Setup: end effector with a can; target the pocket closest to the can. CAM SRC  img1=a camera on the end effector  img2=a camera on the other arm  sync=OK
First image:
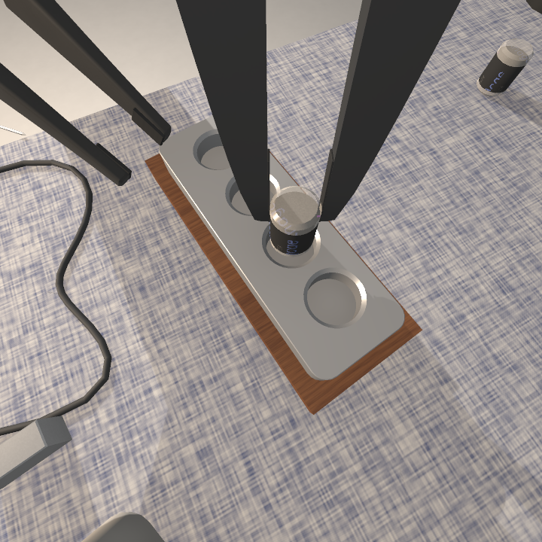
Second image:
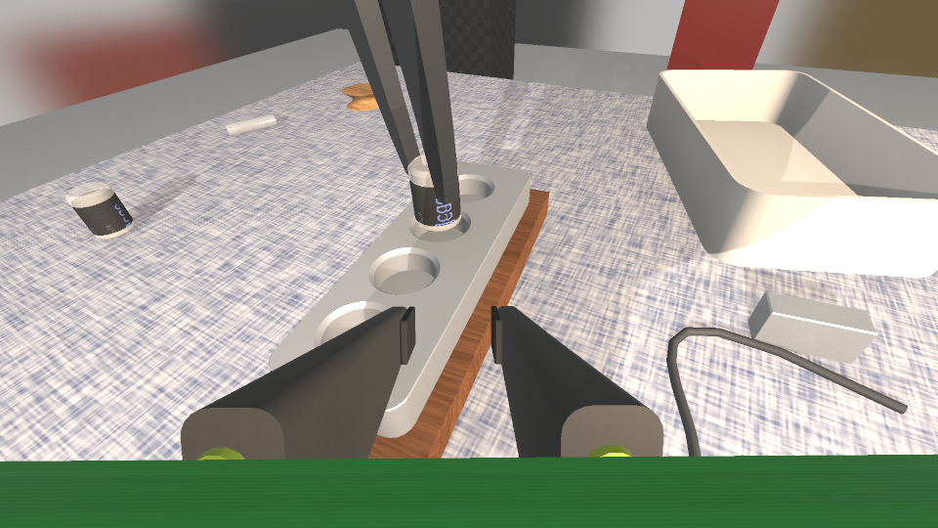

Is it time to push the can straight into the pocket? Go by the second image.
Yes. It's lined up and straight, so push it straight in.
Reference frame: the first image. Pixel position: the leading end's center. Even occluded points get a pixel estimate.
[291, 238]
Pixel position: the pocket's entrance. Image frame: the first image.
[291, 240]
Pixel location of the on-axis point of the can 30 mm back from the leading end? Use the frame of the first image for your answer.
[295, 207]
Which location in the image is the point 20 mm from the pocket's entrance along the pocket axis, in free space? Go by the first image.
[293, 222]
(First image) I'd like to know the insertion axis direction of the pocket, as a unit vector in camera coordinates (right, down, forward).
[0.00, 0.35, 0.94]
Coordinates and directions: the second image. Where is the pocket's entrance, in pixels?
[439, 223]
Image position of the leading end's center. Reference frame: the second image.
[438, 221]
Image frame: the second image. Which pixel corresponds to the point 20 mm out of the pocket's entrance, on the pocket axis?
[436, 188]
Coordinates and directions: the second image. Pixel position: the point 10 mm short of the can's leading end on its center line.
[436, 204]
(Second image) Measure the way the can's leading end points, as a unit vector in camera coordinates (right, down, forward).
[0.04, 0.76, 0.65]
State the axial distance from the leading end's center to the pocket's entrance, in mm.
1.6 mm
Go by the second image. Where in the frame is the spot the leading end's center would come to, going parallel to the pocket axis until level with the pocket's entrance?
[438, 223]
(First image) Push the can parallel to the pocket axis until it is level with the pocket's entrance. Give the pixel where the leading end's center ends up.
[291, 240]
